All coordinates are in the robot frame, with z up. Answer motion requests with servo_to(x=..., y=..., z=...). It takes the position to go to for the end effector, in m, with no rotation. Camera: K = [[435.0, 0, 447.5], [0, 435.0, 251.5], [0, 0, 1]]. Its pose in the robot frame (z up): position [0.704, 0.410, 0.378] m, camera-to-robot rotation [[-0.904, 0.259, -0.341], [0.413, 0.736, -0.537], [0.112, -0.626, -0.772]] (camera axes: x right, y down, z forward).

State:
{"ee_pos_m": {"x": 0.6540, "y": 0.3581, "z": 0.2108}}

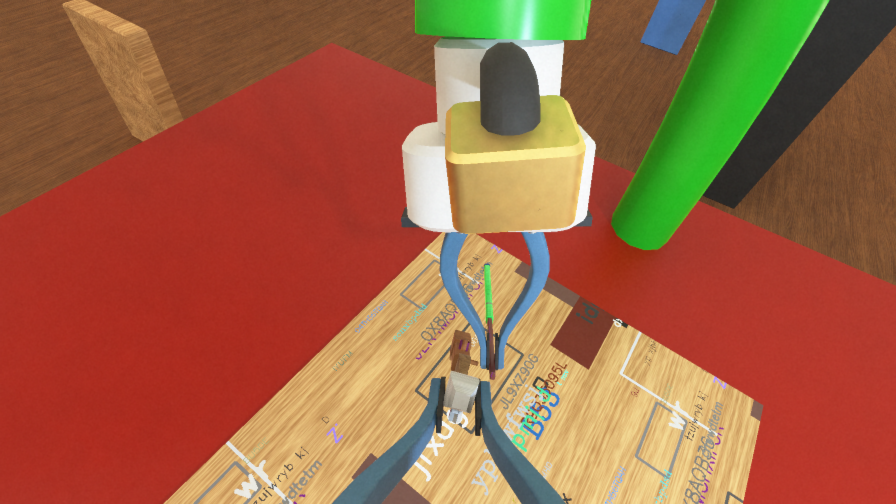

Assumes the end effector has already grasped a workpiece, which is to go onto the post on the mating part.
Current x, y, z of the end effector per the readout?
{"x": 0.6540, "y": 0.3581, "z": 0.2108}
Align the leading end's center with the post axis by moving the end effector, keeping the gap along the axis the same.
servo_to(x=0.6397, y=0.3815, z=0.1863)
